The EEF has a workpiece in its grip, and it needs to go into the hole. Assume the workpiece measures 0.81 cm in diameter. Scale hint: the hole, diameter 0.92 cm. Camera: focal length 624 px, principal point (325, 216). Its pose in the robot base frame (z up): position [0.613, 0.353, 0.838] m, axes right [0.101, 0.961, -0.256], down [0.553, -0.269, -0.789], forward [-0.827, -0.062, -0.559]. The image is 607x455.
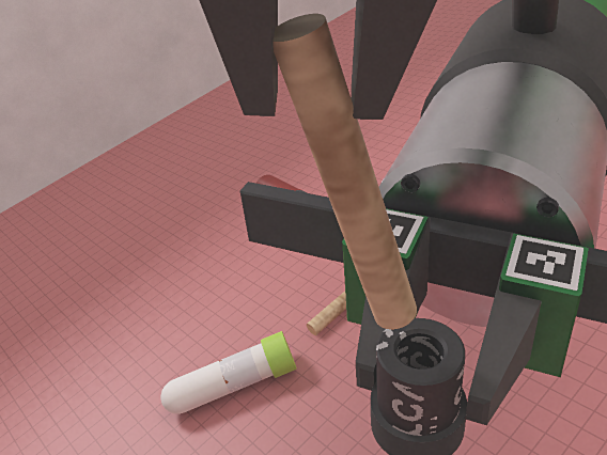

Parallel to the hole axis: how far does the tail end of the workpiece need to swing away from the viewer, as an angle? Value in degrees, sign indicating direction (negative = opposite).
3

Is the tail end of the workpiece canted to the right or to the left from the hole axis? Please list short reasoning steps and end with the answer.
Leading end at (395, 312)
50 mm back along its center line: (312, 73)
If it were straight, that would be at (397, 56)
The difference has a component of 83.6 px to the left
At about 7.12 px/mm, that's 83.6 / 7.12 = 11.7 mm
Its tail end leans asin(11.7 / 50) = 14° that way, so its leading end points to the right
So: left

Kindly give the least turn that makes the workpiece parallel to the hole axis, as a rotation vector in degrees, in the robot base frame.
[-14, 0, 0]

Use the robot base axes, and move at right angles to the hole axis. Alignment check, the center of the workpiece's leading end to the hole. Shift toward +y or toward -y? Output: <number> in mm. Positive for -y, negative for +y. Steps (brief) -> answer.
Move to the right ≈ 4.9 mm, along [0.23, 0.95, -0.20]
Move away from the viewer ≈ 0.6 mm, along [-0.97, 0.23, -0.01]
y: 4.9 × 0.95 + 0.6 × 0.23 = 4.8 mm
So: -4.8

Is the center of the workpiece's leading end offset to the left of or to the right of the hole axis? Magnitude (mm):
4.9 mm left

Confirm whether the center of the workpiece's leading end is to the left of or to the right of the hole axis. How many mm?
4.9 mm left

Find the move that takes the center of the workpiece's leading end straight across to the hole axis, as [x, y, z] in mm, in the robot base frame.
[0.5, 4.8, -1.0]

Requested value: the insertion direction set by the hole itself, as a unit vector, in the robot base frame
[-0.04, -0.20, -0.98]

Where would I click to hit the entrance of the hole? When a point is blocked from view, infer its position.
(420, 348)

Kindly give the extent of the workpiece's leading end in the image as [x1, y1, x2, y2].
[374, 296, 416, 329]

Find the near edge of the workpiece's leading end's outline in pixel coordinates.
(394, 329)

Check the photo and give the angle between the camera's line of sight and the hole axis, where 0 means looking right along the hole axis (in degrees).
42

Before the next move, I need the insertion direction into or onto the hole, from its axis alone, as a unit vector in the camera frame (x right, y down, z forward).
[0.06, 0.80, 0.59]

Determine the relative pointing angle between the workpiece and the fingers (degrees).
20

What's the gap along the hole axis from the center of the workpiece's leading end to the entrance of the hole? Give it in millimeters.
10.2 mm

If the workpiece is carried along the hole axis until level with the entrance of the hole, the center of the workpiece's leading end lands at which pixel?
(395, 349)
